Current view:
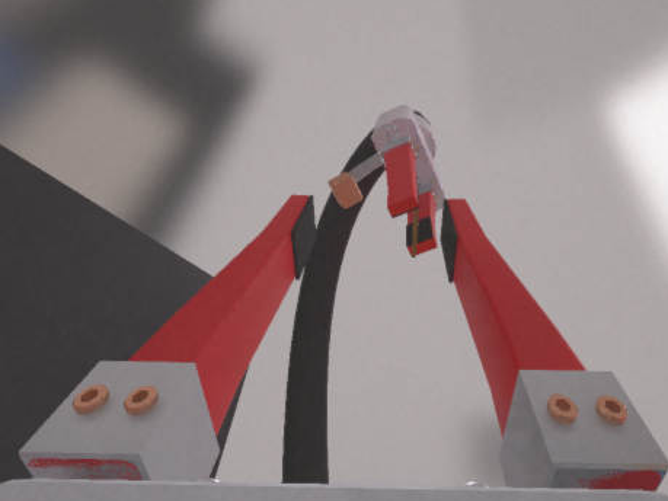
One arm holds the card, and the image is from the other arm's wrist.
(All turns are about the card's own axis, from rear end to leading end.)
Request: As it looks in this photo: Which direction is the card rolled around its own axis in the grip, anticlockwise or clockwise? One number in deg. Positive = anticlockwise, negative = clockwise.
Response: -27
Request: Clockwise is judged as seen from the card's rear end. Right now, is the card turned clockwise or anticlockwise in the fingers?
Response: Anticlockwise
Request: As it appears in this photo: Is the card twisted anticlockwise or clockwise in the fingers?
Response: Clockwise
